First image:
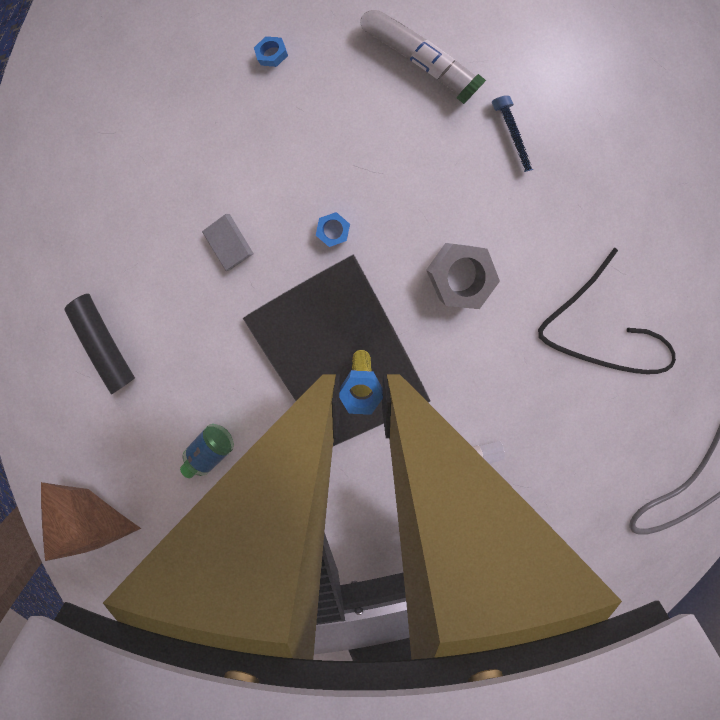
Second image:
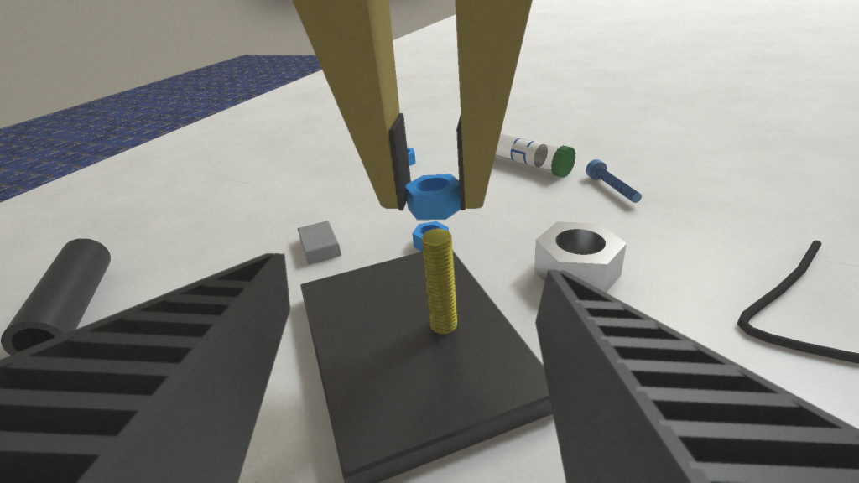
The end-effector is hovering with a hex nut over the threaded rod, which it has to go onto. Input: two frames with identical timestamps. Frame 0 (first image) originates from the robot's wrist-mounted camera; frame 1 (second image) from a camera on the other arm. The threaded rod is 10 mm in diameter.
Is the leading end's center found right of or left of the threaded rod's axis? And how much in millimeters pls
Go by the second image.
0 mm
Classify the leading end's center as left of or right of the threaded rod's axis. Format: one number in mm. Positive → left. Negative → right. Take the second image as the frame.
0
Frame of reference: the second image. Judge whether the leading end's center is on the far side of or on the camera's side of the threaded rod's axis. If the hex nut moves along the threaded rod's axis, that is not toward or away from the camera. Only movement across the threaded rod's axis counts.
Far side
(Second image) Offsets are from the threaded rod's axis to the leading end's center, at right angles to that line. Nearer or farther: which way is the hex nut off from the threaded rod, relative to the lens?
Farther
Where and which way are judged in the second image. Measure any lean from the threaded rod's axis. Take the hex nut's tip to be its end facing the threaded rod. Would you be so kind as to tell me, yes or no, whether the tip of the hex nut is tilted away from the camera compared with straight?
No
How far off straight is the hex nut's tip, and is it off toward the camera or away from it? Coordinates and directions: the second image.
3°, toward the camera
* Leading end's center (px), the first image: (361, 388)
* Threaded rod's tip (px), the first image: (361, 387)
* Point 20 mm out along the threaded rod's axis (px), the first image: (361, 408)
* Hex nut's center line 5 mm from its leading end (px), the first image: (361, 393)
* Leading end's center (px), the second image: (435, 208)
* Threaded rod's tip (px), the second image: (436, 235)
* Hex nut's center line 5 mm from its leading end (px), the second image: (434, 194)
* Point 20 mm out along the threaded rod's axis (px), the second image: (432, 179)
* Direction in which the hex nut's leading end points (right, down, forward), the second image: [0.12, 0.86, 0.49]
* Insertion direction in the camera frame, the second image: [0.08, 0.84, 0.53]
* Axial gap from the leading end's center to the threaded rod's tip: 8 mm
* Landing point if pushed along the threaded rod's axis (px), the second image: (437, 230)
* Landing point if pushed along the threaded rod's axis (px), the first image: (361, 380)
